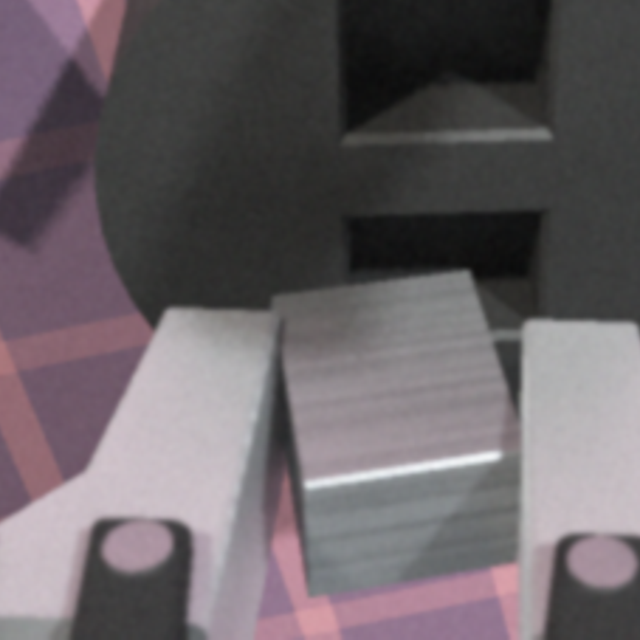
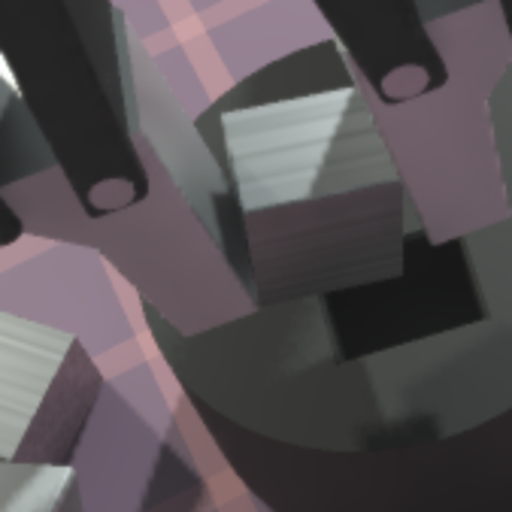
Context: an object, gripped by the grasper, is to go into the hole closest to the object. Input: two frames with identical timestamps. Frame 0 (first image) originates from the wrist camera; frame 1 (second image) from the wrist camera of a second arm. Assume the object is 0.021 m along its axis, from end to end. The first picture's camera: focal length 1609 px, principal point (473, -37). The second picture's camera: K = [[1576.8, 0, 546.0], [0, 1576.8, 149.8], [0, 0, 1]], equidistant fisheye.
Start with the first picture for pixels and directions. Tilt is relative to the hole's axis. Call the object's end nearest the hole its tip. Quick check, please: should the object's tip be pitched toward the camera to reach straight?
No
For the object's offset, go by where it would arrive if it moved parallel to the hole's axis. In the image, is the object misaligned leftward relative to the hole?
Yes
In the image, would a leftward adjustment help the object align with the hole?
No
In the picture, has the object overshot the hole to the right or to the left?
It has overshot to the left.
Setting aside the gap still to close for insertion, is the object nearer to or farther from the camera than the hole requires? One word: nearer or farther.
nearer
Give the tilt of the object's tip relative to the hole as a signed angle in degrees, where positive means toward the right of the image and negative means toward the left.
-8°
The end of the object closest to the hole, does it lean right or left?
It leans left.
